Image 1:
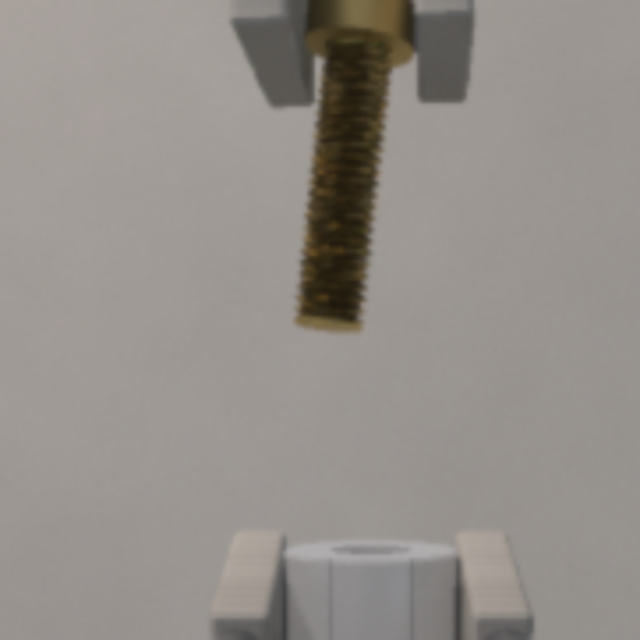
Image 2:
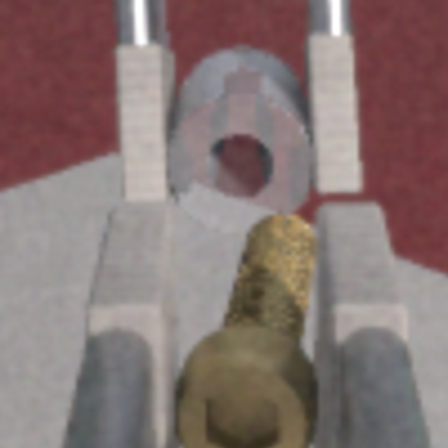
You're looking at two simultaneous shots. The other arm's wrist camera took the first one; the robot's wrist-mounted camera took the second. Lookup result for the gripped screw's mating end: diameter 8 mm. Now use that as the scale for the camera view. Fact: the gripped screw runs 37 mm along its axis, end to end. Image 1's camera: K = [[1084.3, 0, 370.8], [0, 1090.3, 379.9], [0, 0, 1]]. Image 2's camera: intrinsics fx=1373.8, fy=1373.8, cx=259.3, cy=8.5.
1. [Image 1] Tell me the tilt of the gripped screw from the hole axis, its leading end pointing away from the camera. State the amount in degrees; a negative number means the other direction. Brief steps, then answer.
If it were straight, the gripped screw would be seen about 95° from end-on
It's seen about 96° from end-on
Its tail end leans 96 - 95 = 1° further from the camera, so its leading end points nearer to the camera
=> -1
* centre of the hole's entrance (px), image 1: [371, 549]
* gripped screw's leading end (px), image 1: [327, 328]
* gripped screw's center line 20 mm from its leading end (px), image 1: [348, 148]
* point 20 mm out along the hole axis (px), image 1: [371, 362]
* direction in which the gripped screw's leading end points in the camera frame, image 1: [-0.11, 0.99, -0.06]
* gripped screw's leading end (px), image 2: [281, 245]
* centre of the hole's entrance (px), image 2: [240, 166]
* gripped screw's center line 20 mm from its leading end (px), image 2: [262, 330]
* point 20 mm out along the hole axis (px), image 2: [238, 224]
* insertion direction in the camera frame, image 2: [0.00, -0.21, 0.98]
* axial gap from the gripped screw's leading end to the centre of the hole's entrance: 23.8 mm
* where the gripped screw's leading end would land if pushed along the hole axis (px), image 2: [278, 174]
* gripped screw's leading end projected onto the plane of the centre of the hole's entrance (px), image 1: [327, 548]
